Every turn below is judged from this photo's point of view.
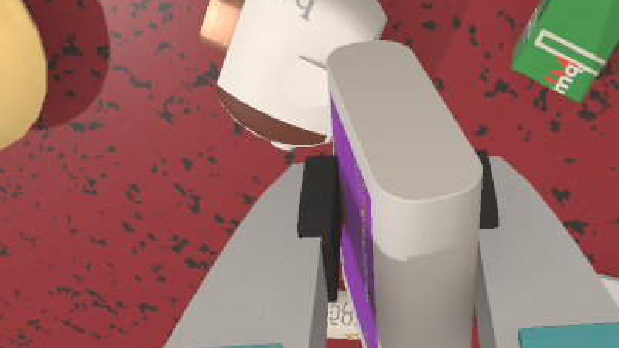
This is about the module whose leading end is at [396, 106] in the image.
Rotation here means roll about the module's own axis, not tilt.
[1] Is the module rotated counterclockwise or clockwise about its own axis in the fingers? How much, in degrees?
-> Counterclockwise, 15°
